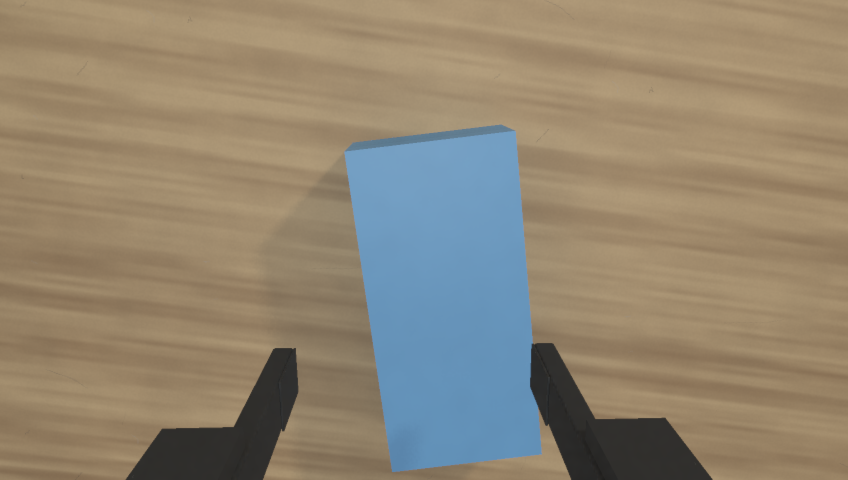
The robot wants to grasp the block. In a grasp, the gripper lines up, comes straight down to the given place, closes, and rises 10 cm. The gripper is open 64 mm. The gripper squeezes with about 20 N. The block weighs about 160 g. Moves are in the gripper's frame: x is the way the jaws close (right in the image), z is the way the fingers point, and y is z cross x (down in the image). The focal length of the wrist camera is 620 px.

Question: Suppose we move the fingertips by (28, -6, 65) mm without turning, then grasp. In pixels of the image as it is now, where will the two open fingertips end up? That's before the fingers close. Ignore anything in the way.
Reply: (400, 275) and (570, 272)

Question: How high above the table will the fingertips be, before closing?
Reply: -3 mm

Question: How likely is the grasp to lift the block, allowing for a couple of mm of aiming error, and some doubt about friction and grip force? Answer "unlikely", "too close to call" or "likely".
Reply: unlikely

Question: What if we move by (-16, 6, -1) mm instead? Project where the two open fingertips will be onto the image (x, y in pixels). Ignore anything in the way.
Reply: (240, 391) and (474, 387)

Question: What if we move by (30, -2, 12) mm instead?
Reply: (408, 344) and (625, 340)

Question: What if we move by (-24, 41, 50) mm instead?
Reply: (262, 413) and (436, 409)

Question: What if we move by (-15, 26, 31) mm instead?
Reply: (272, 401) and (465, 397)

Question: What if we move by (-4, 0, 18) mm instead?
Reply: (295, 342) and (507, 338)
